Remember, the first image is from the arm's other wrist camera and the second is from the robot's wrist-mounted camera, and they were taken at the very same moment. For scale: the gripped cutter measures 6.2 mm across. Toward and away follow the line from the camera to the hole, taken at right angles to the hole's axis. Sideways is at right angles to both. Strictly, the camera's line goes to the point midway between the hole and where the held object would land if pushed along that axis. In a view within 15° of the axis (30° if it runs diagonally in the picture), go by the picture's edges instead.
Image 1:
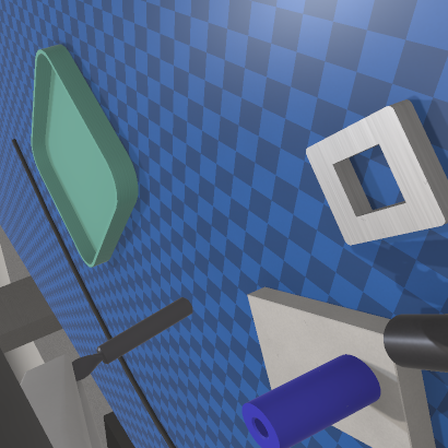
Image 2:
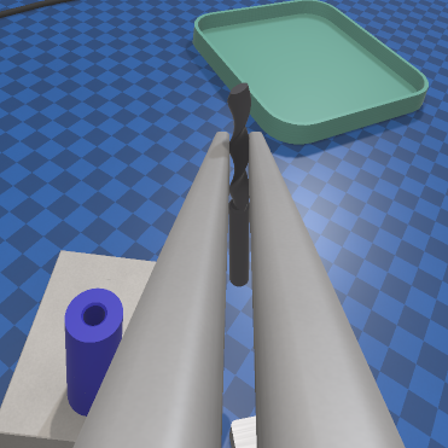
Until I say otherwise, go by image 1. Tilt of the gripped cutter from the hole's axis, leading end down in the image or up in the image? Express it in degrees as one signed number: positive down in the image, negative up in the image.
-6
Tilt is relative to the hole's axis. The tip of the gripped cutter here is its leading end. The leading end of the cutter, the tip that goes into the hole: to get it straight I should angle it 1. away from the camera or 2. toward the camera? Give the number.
1
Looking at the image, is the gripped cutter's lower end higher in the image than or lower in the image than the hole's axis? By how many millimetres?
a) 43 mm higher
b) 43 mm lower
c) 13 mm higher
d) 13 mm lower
a
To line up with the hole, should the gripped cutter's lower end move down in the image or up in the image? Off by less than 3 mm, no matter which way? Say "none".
down
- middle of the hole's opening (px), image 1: (260, 428)
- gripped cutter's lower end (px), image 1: (188, 304)
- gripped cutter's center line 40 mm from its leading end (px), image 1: (82, 367)
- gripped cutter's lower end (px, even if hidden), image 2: (239, 279)
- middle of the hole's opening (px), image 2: (94, 314)
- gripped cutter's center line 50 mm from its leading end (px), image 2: (239, 159)
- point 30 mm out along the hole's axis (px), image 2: (94, 246)
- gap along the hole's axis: 6 mm
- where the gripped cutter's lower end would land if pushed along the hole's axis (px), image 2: (236, 290)
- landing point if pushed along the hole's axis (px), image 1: (203, 297)
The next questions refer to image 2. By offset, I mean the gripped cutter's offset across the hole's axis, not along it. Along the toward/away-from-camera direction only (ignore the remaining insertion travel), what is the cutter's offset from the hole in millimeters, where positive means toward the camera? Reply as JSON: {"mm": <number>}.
{"mm": -11}
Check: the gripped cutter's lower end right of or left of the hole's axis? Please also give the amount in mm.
right, 43 mm
